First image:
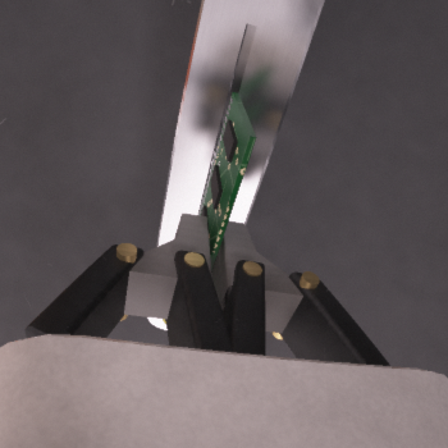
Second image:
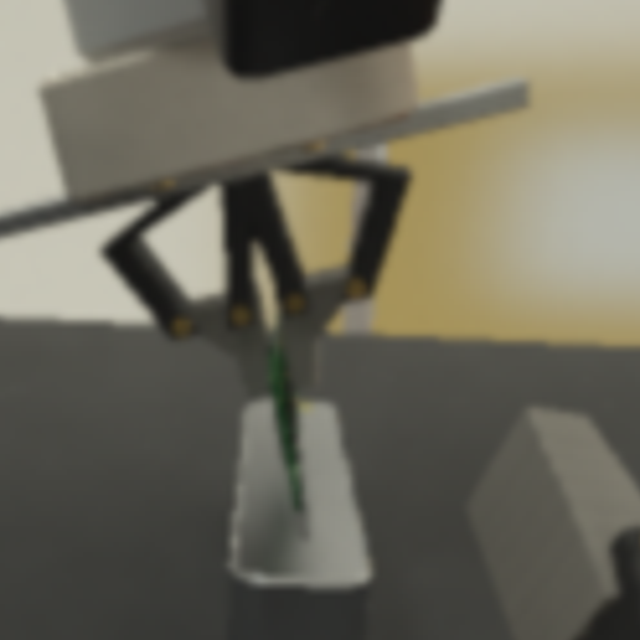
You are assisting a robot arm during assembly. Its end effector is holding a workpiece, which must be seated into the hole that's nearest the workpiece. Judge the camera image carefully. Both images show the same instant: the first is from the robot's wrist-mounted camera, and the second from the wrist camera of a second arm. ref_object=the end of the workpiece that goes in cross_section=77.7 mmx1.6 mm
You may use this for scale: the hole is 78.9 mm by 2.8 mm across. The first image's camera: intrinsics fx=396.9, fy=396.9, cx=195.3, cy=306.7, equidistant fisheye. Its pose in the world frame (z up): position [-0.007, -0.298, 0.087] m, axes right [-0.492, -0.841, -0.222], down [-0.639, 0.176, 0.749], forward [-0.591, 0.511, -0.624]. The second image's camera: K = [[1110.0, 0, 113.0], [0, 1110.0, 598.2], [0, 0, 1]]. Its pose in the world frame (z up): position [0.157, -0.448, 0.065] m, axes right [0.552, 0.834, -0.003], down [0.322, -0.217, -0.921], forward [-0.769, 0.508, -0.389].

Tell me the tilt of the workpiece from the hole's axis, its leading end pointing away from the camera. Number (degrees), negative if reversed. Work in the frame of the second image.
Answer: 6

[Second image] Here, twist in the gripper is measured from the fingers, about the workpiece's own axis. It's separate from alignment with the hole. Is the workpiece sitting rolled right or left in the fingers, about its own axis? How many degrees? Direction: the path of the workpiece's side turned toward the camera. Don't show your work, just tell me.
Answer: 0°

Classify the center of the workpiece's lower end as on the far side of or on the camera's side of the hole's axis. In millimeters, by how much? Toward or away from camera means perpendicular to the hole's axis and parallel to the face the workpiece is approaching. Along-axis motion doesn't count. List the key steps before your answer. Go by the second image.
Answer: The second image: leading end at [298, 453], hole at [299, 488]
The first image: leading end at [203, 203], hole at [218, 147]
Let g be the gap along the axis, d the offset away from the second image's camera, and s the offset to the right in the second image
s ≈ -0.7 mm
In the second image it looks 9.5 mm out along the axis: 0.96 g + 0.29 d = 9.5
In the first image it looks 18.9 mm out along the axis: 0.48 g + 0.88 d + 0.07 s = 18.9
Solving: g = 4.1 mm, d = 19.3 mm
So: far side, 19.3 mm

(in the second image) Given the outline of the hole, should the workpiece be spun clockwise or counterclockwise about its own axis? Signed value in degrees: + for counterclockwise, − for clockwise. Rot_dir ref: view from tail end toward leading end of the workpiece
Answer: 1

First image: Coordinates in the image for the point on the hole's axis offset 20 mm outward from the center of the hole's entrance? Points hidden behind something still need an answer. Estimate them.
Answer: [205, 180]

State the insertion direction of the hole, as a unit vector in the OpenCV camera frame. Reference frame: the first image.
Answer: [0.22, -0.75, 0.62]

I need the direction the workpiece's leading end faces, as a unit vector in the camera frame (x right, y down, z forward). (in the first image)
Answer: [-0.03, -0.74, 0.67]

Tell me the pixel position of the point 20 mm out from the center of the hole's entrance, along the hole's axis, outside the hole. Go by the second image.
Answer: [303, 412]

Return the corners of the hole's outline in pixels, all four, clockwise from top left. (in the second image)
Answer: [291, 448], [301, 449], [308, 538], [296, 538]

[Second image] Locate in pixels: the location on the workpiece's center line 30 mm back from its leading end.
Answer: [278, 347]

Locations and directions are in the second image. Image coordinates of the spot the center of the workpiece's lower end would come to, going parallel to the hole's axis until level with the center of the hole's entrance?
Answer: [297, 467]

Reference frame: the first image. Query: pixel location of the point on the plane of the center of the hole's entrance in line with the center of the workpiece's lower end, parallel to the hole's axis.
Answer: [206, 197]

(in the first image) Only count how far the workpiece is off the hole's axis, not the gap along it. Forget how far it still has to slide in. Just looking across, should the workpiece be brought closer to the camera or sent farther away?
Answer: closer
